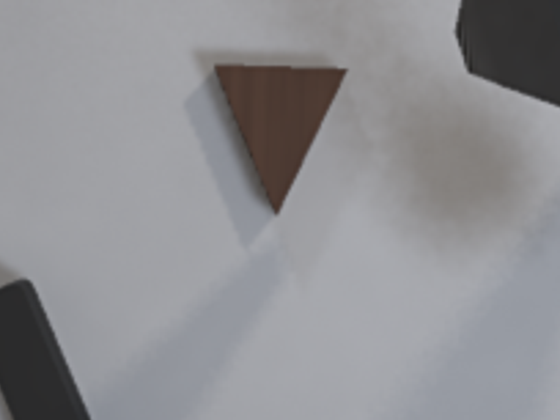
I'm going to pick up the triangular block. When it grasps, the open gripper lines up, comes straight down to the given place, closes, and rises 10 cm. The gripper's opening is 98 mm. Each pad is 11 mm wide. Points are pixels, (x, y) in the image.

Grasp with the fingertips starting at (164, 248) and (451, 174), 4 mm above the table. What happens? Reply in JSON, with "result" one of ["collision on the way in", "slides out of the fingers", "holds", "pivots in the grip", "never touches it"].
{"result": "holds"}
